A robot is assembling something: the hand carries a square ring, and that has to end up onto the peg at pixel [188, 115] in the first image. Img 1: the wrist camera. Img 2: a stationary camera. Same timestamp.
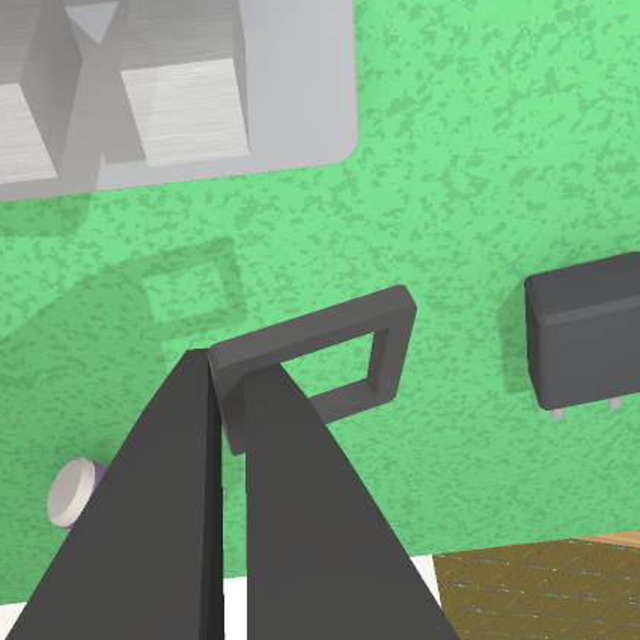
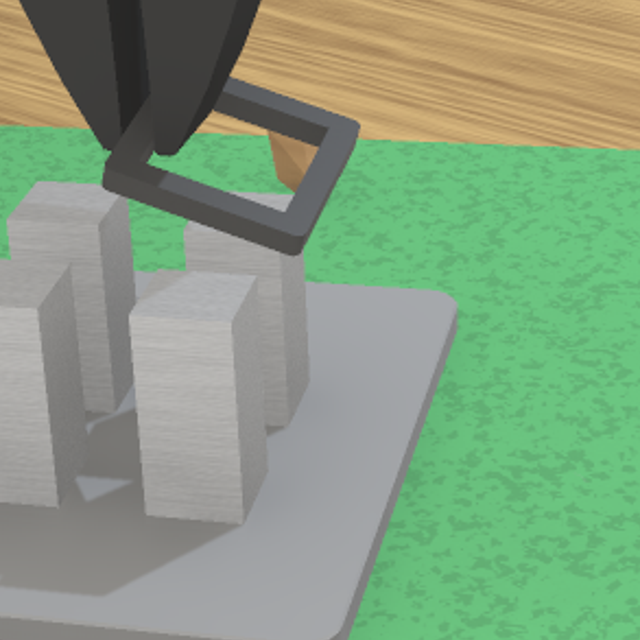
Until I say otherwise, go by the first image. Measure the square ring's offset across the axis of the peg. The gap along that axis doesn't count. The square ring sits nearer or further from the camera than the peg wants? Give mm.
Further, 22.6 mm.
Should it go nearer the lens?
Yes
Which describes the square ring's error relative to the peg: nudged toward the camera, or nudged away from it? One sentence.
It's nudged away from the camera.
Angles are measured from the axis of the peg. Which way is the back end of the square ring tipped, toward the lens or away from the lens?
Away from the lens
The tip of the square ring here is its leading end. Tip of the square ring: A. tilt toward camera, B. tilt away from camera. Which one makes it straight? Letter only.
B
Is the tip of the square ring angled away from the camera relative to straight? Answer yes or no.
no
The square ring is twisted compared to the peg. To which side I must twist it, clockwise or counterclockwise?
Counterclockwise
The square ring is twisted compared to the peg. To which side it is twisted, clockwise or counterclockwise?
Clockwise
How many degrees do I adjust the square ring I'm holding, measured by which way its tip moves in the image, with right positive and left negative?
18°
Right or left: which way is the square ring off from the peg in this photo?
It's off to the right.
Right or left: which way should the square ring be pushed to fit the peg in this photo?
It should be pushed to the left.
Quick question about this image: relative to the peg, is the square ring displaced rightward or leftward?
It's displaced rightward.
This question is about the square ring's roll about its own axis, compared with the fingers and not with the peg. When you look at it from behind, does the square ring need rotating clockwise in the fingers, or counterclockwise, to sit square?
counterclockwise
